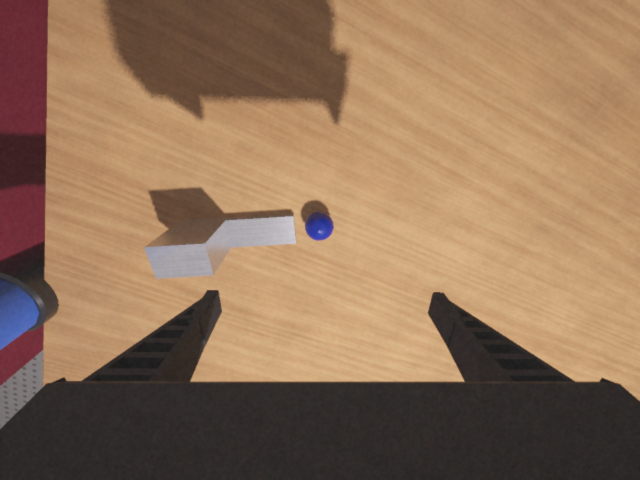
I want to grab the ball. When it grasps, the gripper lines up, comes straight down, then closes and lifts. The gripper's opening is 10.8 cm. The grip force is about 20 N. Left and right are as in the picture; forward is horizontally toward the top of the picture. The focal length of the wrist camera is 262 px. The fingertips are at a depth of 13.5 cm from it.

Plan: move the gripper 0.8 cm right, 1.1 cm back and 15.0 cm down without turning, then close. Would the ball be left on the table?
No.

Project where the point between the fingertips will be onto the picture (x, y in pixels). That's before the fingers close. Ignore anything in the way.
[328, 220]

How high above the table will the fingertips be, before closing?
1.7 cm

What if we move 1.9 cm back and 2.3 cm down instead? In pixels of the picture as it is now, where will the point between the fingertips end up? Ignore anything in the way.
[323, 303]

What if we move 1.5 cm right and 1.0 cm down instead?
[352, 289]

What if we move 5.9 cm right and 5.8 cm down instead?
[404, 250]

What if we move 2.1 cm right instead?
[365, 301]
